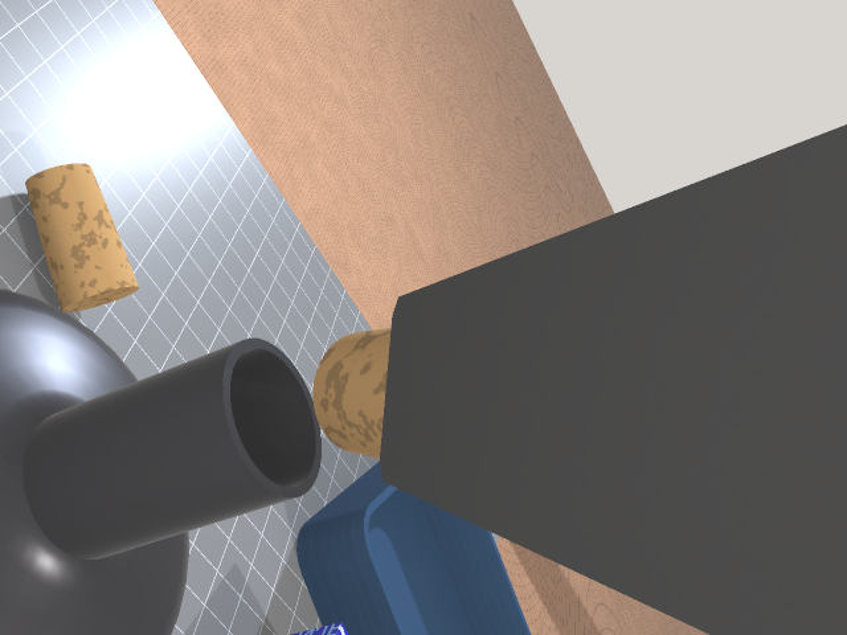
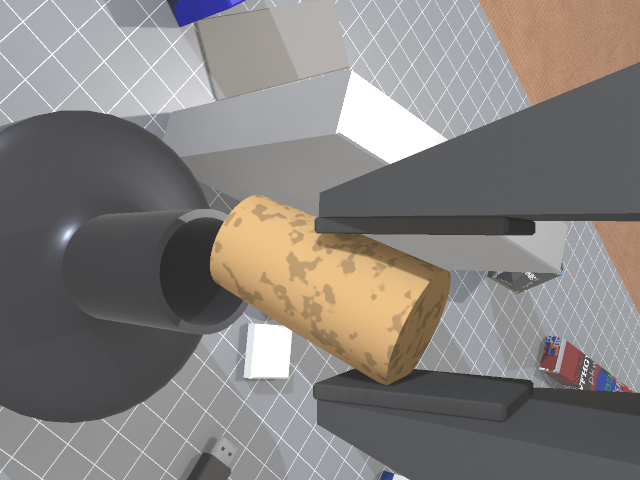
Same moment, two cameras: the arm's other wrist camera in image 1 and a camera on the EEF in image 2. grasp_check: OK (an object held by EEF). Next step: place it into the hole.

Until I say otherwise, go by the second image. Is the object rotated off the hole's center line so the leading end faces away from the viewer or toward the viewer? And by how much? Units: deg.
toward, 22 degrees
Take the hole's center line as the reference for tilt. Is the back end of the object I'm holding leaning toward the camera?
No.
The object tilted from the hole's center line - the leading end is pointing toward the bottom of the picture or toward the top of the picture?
up
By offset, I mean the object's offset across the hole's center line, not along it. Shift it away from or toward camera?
Away
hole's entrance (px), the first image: (275, 416)
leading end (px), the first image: (363, 392)
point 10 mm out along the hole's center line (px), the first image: (341, 393)
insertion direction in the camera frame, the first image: [-0.87, 0.32, 0.37]
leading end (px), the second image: (242, 240)
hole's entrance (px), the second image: (207, 271)
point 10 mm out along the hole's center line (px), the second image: (243, 273)
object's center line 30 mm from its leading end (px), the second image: (409, 324)
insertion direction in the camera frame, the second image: [-0.68, 0.00, 0.73]
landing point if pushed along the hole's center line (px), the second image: (204, 240)
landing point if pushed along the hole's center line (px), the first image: (296, 415)
